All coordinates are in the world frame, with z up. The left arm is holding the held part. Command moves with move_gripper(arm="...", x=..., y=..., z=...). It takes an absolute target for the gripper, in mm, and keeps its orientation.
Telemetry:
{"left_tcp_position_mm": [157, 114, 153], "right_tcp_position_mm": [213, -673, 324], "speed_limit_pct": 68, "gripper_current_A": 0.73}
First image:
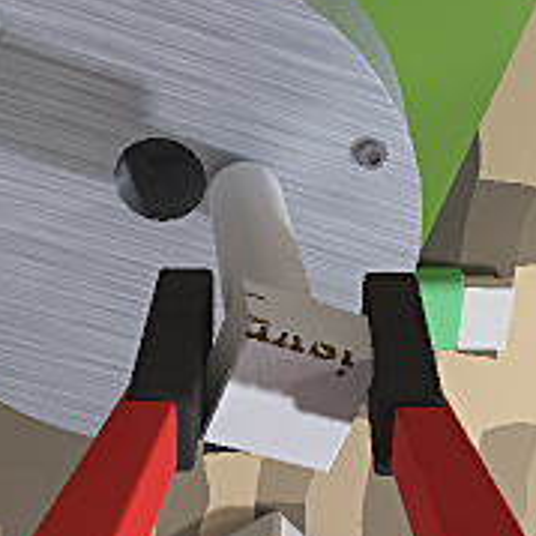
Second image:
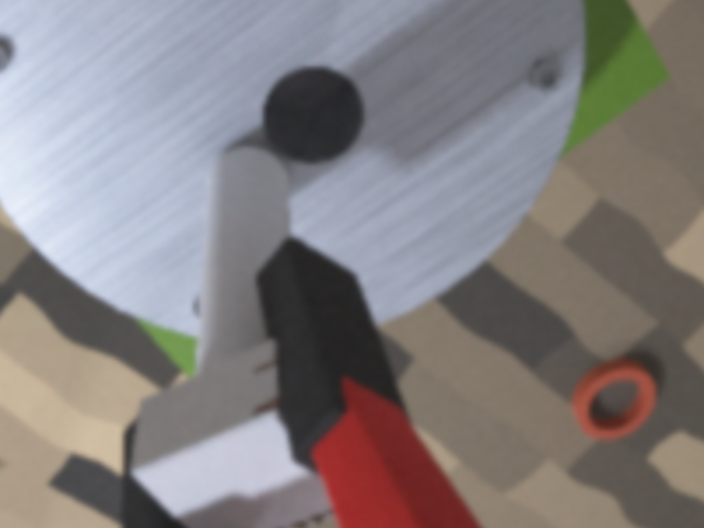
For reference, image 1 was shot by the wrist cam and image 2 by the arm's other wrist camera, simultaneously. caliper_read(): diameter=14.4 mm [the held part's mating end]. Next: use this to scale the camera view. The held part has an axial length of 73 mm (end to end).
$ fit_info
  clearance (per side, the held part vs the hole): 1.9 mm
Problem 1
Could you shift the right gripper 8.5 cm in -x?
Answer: move_gripper(arm="right", x=128, y=-673, z=324)
